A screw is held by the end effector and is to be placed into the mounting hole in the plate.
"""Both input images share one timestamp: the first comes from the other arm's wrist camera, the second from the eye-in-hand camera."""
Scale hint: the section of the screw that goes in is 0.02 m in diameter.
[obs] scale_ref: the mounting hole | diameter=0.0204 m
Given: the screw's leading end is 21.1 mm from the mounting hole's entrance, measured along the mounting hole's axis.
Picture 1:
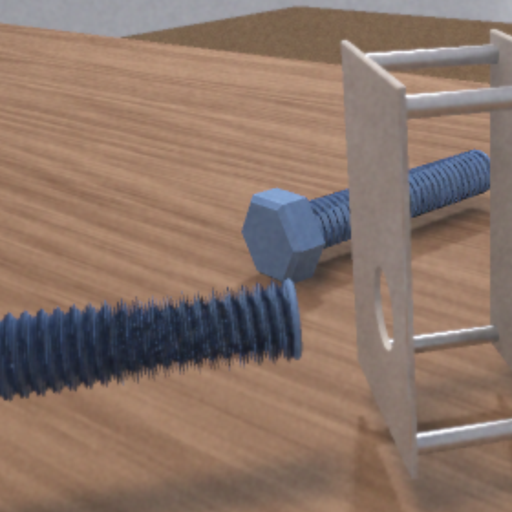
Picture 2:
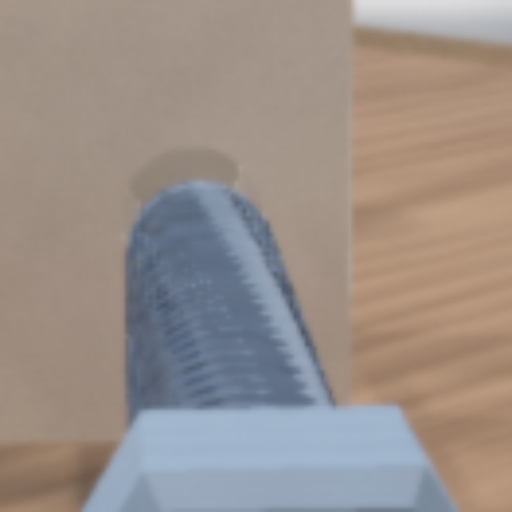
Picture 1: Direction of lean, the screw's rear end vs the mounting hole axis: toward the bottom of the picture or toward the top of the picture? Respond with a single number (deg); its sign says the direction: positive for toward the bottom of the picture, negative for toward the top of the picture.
0.0
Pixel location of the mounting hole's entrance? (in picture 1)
(383, 308)
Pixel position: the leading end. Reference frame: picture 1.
(296, 318)
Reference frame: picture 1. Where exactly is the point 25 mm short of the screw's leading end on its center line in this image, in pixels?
(188, 333)
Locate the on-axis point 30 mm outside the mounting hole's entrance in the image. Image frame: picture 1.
(258, 324)
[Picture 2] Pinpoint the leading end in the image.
(199, 252)
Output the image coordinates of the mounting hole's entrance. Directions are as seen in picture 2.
(191, 217)
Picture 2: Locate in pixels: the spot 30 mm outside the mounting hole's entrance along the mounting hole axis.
(202, 272)
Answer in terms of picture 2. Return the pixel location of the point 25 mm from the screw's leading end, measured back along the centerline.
(209, 306)
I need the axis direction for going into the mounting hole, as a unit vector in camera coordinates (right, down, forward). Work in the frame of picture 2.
[-0.04, -0.15, 0.99]
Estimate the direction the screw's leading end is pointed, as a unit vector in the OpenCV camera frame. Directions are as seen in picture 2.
[-0.04, -0.15, 0.99]
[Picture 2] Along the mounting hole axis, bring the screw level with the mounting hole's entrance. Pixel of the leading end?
(192, 215)
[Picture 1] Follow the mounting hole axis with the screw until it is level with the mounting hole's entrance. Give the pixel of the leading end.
(383, 307)
